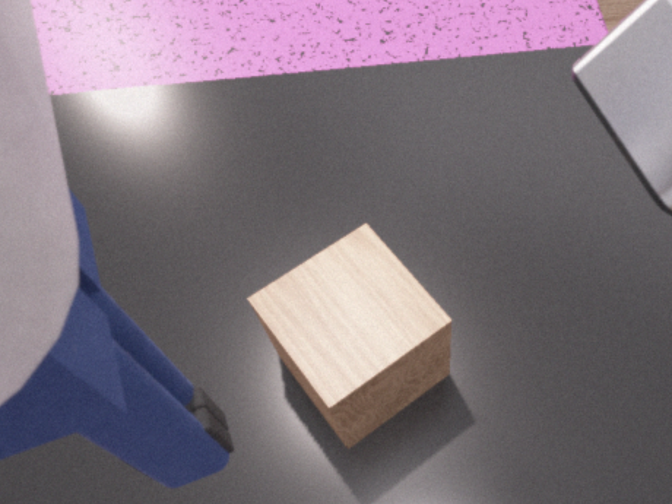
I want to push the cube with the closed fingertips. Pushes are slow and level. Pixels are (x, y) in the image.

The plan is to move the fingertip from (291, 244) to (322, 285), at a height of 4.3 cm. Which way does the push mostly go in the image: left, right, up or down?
down

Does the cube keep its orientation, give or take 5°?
Yes
